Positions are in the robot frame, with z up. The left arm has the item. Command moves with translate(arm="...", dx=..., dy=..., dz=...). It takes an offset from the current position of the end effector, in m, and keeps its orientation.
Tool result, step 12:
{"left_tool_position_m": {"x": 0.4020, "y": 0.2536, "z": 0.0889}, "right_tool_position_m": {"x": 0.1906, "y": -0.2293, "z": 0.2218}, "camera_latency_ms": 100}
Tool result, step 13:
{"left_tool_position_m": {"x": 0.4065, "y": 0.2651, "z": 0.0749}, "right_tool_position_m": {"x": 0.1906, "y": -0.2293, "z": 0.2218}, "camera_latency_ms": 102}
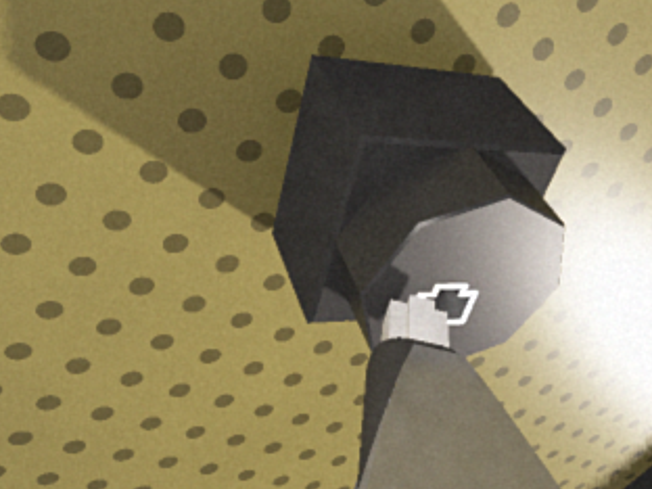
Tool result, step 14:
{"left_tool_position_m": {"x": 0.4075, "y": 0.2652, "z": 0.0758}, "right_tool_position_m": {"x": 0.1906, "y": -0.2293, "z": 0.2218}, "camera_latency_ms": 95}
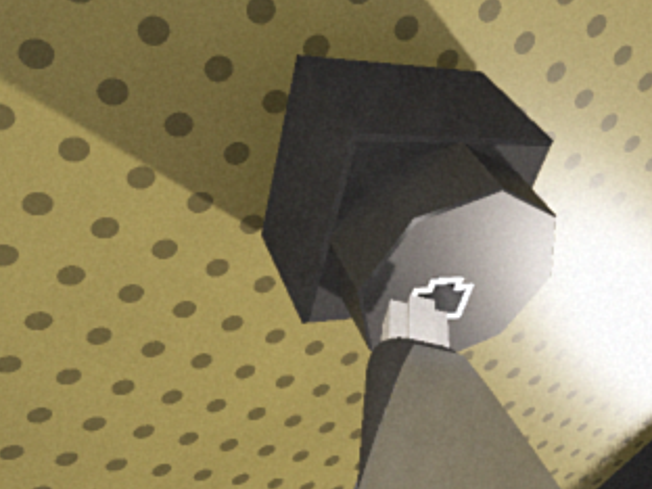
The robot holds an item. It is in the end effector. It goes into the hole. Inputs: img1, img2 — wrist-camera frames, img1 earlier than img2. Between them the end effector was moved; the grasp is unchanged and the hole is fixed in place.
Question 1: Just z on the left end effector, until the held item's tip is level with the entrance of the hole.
translate(arm="left", dx=0.0000, dy=0.0000, dz=-0.0039)
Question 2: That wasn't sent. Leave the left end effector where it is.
translate(arm="left", dx=0.0000, dy=0.0000, dz=0.0000)
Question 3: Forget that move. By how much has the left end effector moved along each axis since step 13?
{"x": 0.0010, "y": 0.0001, "z": 0.0009}
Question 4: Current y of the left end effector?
0.2652
